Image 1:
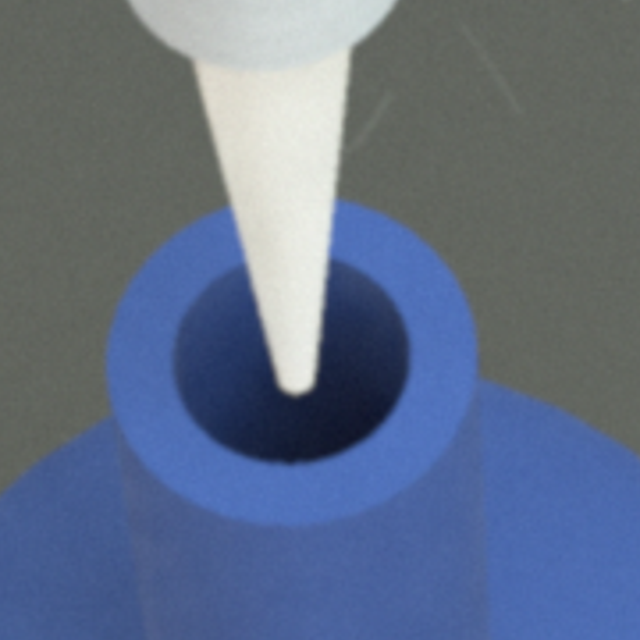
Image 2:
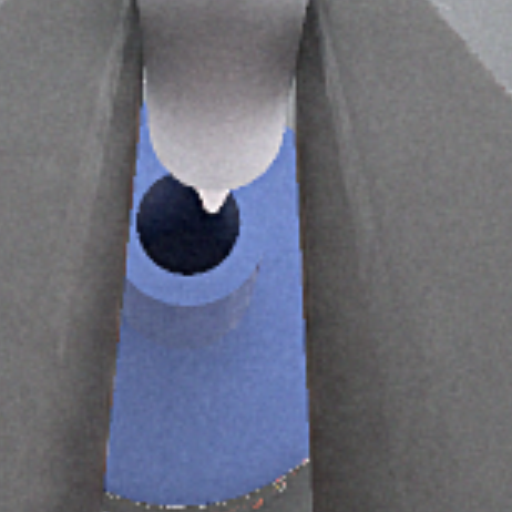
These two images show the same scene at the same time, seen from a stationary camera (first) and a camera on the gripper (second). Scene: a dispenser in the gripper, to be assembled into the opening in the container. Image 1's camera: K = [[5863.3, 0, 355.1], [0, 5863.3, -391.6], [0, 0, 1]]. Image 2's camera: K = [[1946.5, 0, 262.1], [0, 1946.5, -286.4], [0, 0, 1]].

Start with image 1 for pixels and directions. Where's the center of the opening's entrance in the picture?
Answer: [291, 357]
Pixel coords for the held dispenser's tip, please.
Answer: [296, 377]
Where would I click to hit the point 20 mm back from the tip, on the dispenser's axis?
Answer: [280, 172]
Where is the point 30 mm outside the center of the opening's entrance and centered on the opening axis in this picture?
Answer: [261, 52]
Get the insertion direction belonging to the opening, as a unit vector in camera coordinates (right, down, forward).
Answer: [0.04, 0.58, 0.81]
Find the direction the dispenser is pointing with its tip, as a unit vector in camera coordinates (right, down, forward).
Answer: [0.03, 0.59, 0.81]
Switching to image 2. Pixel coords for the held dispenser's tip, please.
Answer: [212, 205]
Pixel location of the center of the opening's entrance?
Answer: [188, 222]
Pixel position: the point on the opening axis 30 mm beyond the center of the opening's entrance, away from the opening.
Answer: [192, 167]
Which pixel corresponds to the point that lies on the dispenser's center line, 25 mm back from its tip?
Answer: [214, 156]
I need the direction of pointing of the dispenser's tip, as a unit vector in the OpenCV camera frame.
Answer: [-0.03, 0.43, 0.90]
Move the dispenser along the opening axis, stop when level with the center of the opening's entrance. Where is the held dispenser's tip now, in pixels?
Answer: [211, 211]
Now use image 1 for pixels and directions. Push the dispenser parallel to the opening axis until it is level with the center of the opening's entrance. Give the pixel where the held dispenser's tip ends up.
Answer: [299, 409]
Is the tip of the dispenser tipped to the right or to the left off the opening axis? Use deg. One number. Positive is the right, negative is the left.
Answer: -1
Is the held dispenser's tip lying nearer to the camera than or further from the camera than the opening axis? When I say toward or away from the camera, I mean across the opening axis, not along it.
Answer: nearer
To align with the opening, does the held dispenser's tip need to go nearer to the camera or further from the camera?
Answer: further
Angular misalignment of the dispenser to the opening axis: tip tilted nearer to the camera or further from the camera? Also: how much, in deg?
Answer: 1 degree nearer
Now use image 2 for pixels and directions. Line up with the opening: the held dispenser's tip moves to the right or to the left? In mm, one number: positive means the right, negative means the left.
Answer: -3
